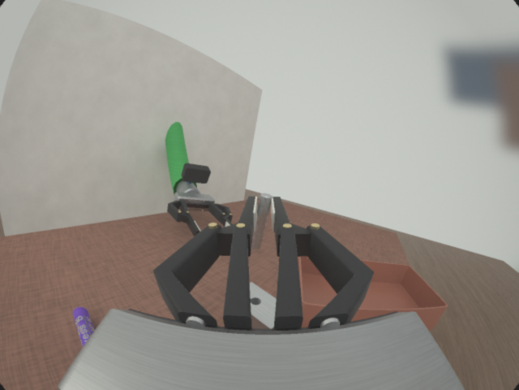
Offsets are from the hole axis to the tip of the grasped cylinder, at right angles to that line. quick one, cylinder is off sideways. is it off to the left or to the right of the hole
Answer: to the left
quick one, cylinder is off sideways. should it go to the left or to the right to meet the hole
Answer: to the right
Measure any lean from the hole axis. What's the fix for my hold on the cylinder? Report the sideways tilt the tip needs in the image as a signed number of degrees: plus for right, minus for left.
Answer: 5.8°
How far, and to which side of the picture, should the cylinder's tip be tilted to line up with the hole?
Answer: 5.8° to the right
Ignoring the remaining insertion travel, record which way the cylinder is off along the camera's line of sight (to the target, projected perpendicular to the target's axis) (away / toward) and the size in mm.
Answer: Toward, 2.8 mm
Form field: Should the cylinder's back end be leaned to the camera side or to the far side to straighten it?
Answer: The back end should be leaned 2.8° to the far side.
